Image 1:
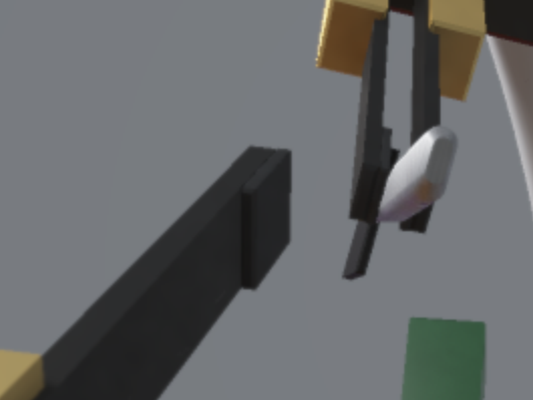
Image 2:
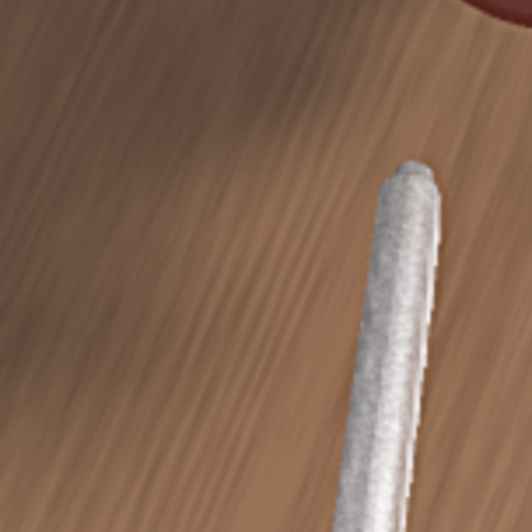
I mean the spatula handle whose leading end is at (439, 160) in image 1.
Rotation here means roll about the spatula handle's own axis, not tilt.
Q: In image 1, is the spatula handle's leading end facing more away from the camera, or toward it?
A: Toward
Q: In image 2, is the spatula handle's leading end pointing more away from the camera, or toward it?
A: Away
